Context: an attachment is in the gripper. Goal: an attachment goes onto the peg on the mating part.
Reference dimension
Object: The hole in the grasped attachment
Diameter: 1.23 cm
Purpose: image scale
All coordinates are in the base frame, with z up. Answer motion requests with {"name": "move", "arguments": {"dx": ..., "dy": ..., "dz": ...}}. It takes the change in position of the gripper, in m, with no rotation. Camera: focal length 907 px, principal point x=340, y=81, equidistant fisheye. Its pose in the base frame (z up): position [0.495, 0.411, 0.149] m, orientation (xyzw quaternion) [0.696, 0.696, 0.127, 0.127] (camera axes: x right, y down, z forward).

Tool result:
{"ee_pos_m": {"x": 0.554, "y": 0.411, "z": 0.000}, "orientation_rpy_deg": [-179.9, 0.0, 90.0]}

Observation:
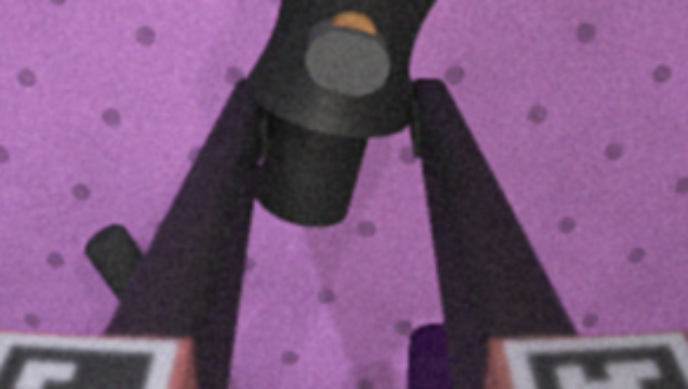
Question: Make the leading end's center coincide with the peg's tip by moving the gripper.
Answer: {"name": "move", "arguments": {"dx": 0.030, "dy": 0.025, "dz": 0.000}}

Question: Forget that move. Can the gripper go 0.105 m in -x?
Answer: {"name": "move", "arguments": {"dx": -0.105, "dy": 0.000, "dz": 0.000}}

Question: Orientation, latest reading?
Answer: [-179.9, 0.0, 90.0]
